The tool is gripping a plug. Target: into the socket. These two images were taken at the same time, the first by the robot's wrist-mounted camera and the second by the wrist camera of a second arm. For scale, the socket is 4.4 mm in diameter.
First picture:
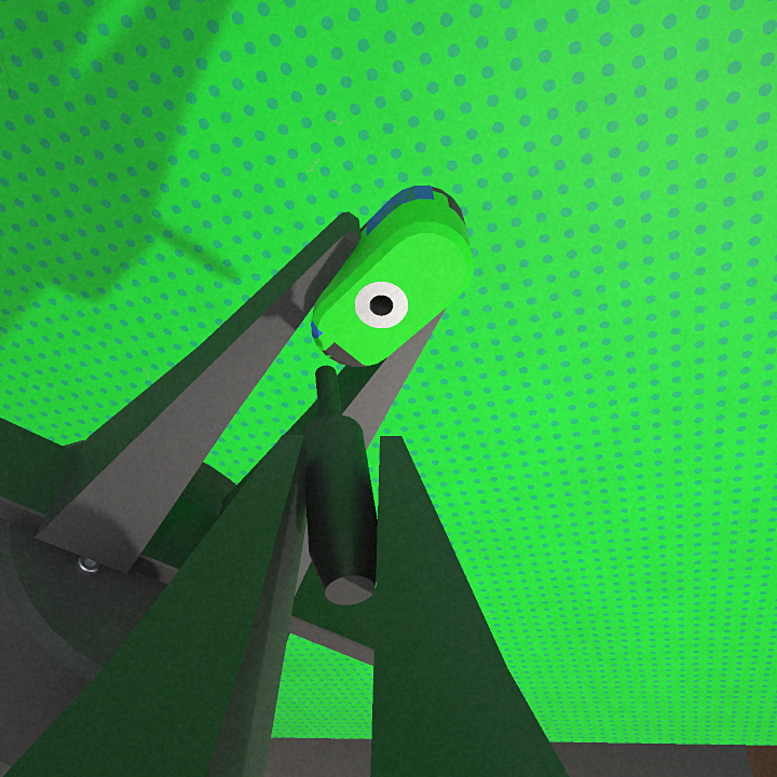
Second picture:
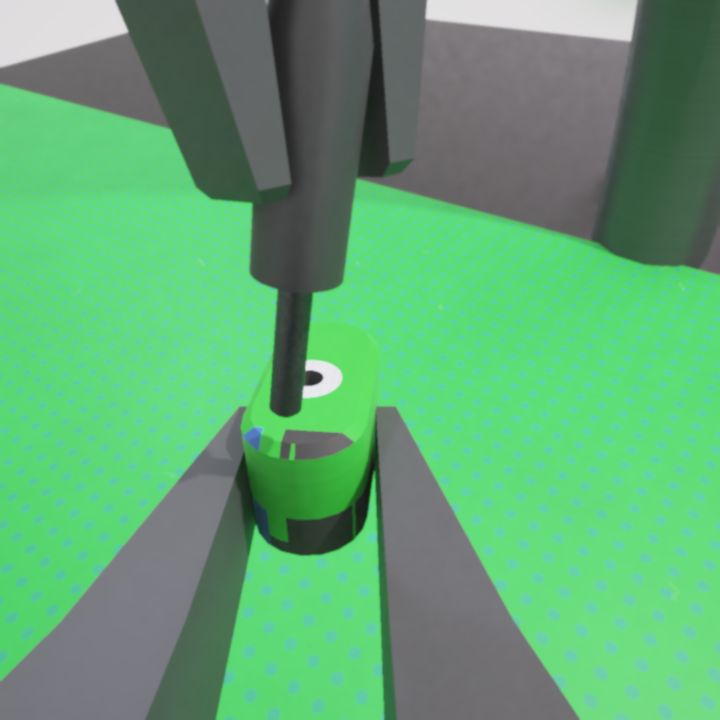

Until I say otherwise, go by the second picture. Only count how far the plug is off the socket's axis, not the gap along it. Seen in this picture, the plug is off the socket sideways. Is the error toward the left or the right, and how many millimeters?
Toward the left, 3.5 mm
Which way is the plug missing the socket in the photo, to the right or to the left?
It's missing it to the left.
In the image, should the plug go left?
No
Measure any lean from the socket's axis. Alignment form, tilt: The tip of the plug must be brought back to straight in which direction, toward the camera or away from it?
The tip must be brought back 2° away from the camera.
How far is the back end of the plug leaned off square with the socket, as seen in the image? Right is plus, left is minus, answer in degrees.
9°
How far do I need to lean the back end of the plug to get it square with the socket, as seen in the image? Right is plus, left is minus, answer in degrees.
-9°
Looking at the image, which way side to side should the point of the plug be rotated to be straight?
Right
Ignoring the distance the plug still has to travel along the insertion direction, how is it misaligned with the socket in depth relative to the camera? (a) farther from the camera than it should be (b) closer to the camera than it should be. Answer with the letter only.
b
